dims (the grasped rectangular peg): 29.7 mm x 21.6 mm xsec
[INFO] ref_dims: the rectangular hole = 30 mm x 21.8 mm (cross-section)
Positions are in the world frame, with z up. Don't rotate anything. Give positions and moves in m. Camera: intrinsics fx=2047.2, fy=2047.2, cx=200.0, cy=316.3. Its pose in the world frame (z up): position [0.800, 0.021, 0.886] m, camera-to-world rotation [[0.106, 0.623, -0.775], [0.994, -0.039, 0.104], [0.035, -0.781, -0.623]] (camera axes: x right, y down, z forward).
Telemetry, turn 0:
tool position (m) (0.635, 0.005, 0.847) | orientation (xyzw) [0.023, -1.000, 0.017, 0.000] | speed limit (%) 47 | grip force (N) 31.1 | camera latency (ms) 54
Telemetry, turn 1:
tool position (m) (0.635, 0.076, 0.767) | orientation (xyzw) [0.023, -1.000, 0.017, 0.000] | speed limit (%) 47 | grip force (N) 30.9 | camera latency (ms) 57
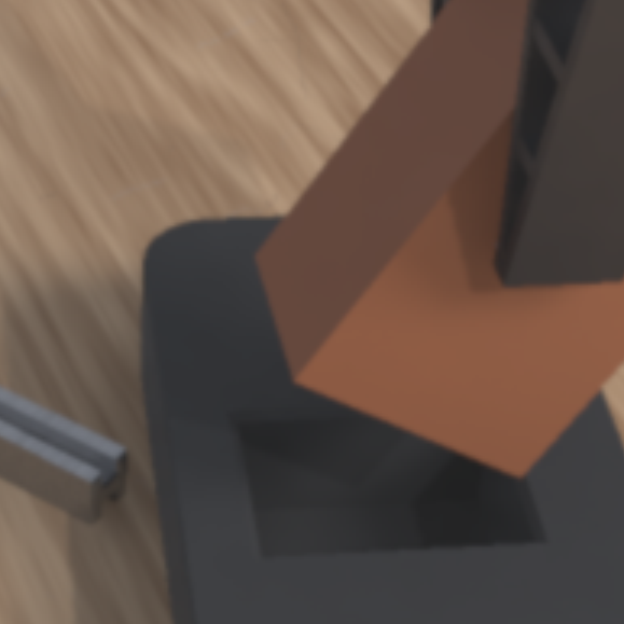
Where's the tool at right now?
(0.635, 0.076, 0.767)

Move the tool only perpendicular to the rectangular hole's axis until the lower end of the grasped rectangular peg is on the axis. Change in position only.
(0.000, 0.001, 0.000)

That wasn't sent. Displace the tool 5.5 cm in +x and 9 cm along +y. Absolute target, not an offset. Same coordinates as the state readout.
(0.690, 0.166, 0.767)

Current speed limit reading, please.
47%

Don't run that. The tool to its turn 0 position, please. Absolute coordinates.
(0.635, 0.005, 0.847)
